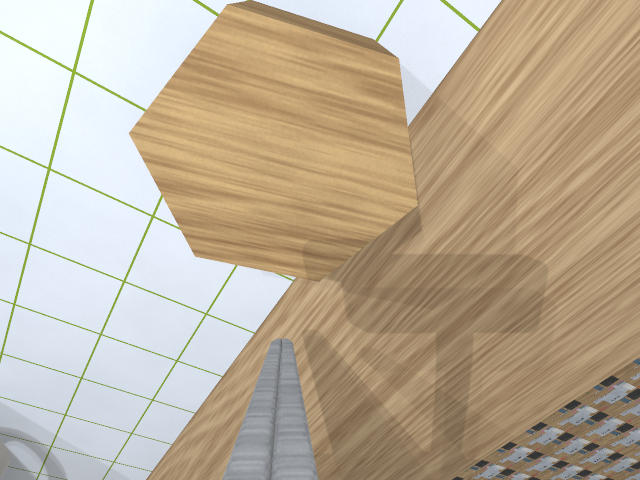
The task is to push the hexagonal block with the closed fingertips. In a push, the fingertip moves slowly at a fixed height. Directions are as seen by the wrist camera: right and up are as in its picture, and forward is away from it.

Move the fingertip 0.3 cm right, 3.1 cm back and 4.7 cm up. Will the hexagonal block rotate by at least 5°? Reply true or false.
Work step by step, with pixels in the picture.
The push goes from [282, 342] to [282, 215].
In the picture, it goes mostly up.
The center of mass is at [286, 145]. Projected to the push's height, it's at [284, 157].
The push's line passes through the center of mass.
Pushing up, through the center of mass, slides it with almost no turn.
Answer: false
